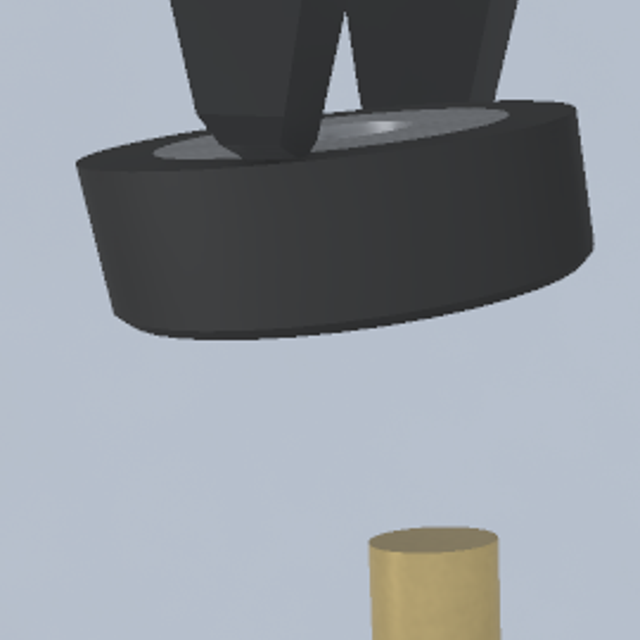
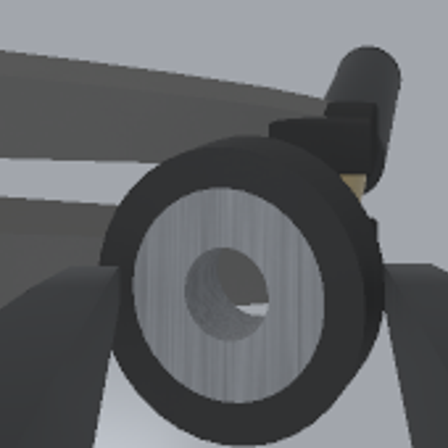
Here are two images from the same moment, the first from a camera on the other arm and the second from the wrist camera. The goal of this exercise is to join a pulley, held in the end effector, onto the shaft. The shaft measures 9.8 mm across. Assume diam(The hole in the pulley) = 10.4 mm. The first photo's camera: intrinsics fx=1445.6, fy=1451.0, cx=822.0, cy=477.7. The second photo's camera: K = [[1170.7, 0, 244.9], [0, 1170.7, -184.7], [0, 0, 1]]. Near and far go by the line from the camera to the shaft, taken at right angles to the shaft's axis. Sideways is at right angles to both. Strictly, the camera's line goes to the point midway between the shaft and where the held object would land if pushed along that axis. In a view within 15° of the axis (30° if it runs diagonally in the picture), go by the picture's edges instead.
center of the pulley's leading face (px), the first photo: [364, 281]
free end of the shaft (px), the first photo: [434, 539]
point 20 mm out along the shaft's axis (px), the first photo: [425, 278]
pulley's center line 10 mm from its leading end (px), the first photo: [338, 139]
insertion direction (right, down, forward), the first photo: [-0.01, 0.99, 0.17]
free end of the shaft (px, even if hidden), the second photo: [314, 244]
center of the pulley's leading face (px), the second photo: [256, 271]
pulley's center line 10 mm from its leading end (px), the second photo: [227, 292]
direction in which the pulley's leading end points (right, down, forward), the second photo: [0.34, 0.12, 0.93]
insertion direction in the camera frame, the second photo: [0.17, 0.02, 0.99]
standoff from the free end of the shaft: 19.9 mm
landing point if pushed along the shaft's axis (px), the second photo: [278, 220]
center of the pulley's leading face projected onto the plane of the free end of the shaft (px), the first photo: [375, 553]
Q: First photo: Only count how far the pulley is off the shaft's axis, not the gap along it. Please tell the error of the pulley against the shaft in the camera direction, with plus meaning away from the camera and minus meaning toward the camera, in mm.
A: -4.0 mm
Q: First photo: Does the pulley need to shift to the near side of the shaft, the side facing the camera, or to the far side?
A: far
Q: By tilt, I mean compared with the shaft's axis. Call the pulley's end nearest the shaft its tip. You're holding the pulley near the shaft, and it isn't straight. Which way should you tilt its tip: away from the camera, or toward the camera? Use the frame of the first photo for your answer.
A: toward
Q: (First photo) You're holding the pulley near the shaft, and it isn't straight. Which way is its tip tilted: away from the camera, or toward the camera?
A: away
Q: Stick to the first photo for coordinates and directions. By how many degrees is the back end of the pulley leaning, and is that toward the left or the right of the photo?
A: 8.0°, toward the left.
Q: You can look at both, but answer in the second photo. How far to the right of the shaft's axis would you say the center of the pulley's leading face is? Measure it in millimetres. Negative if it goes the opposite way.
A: -5.8
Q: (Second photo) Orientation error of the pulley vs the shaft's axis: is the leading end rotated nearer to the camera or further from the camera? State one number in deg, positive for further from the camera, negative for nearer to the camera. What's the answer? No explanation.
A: 1.3
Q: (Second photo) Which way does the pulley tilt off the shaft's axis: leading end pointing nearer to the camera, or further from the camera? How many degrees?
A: further, 1.3°
